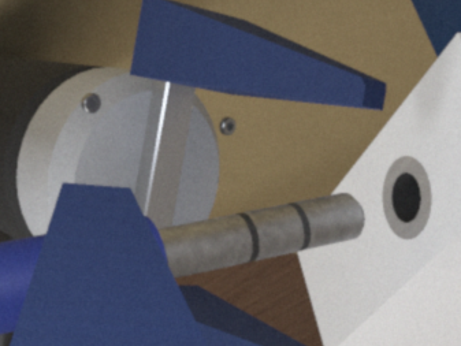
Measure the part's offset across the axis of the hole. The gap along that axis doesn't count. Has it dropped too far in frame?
Yes
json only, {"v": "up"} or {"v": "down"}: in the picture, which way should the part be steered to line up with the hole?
{"v": "up"}
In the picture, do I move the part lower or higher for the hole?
Move it higher in the picture.
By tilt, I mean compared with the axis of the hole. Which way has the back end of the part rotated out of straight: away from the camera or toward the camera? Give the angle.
Toward the camera, 5°
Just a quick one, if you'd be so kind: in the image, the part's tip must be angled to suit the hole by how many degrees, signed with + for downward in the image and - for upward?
+11°
